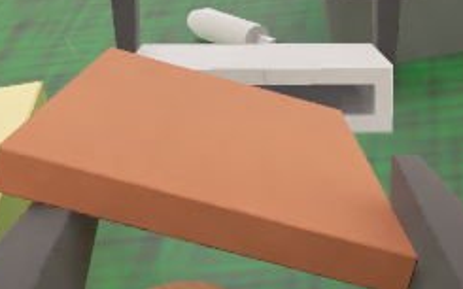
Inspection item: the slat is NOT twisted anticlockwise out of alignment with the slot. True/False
True
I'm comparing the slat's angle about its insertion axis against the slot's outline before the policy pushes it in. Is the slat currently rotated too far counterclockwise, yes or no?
No.
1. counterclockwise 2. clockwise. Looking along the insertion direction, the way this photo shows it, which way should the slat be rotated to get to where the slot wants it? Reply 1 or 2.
1
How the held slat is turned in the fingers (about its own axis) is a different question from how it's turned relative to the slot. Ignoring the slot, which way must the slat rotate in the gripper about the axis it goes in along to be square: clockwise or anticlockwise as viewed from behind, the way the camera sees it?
anticlockwise
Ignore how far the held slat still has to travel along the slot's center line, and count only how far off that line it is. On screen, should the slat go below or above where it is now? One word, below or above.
below
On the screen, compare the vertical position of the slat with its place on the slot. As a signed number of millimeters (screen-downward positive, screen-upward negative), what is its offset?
-3.5 mm
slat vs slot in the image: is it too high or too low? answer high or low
high
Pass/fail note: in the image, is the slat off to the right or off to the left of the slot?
Off to the left
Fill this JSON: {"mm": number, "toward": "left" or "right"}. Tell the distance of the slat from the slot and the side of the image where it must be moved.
{"mm": 6.4, "toward": "right"}
